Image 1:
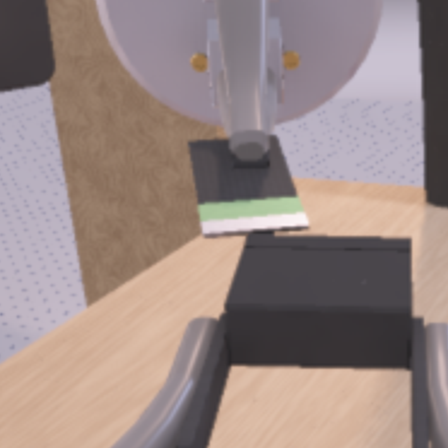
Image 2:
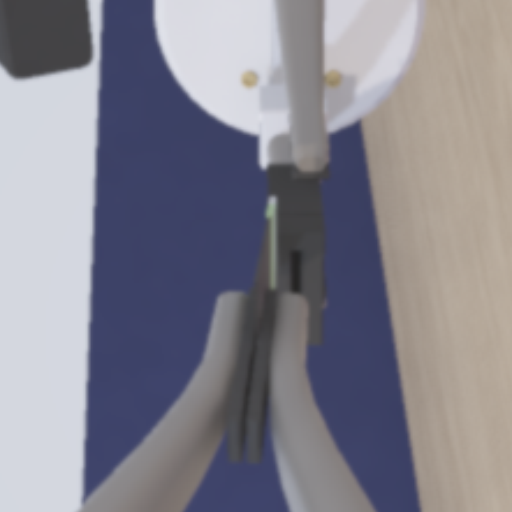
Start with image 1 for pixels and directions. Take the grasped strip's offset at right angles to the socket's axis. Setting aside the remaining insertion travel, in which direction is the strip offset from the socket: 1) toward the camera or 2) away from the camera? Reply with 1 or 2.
1
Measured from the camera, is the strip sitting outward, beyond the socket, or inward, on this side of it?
Inward
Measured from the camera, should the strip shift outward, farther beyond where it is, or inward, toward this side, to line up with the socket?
Outward
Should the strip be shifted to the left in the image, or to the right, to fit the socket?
It should be shifted to the right.
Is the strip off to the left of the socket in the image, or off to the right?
It's off to the left.
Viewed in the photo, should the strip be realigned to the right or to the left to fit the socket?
Right
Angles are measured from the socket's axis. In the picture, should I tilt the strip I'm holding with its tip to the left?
Yes
